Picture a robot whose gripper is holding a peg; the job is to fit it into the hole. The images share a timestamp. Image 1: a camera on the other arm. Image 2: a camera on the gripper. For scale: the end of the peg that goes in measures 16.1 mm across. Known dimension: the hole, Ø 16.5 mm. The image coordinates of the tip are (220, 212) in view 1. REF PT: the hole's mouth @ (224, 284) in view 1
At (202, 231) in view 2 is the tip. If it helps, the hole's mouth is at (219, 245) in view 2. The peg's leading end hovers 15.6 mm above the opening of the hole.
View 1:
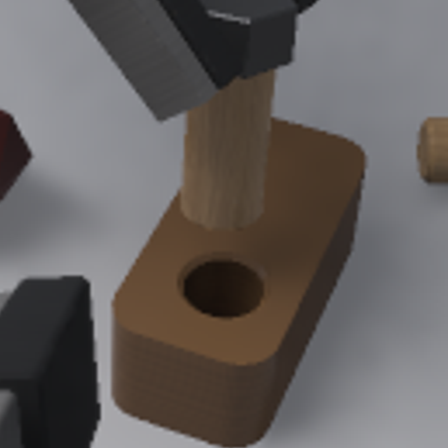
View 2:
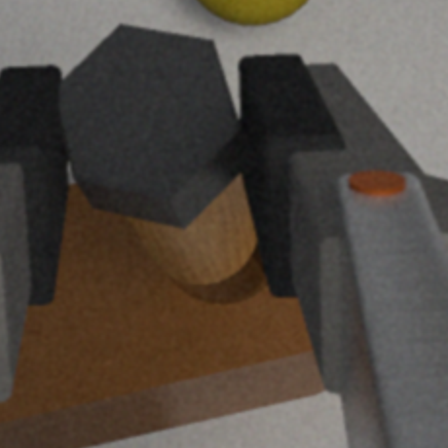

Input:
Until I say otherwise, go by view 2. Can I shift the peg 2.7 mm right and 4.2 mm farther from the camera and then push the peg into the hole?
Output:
No. Swing the peg's tail end 8 deg right and 5 deg farther from the camera, pivoting on its tip. Then make that move, and push it straight in.
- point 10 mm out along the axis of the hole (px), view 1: (227, 249)
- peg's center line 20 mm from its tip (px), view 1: (228, 124)
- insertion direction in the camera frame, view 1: [-0.03, 0.73, 0.69]
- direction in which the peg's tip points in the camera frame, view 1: [-0.05, 0.83, 0.55]
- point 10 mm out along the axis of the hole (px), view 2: (221, 220)
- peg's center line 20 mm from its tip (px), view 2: (180, 185)
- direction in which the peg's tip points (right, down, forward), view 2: [0.25, 0.44, 0.86]
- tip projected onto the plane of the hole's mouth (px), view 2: (201, 270)
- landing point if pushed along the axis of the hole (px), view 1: (216, 267)
